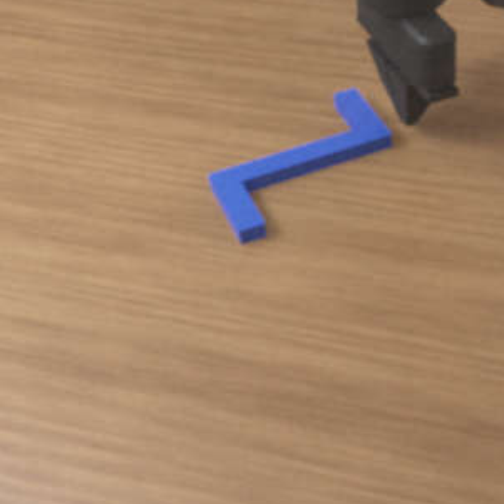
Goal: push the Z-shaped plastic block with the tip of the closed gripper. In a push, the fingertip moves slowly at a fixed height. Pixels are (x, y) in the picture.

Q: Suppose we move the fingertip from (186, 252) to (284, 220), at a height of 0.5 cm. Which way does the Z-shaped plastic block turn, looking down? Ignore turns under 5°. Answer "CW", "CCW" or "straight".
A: CCW
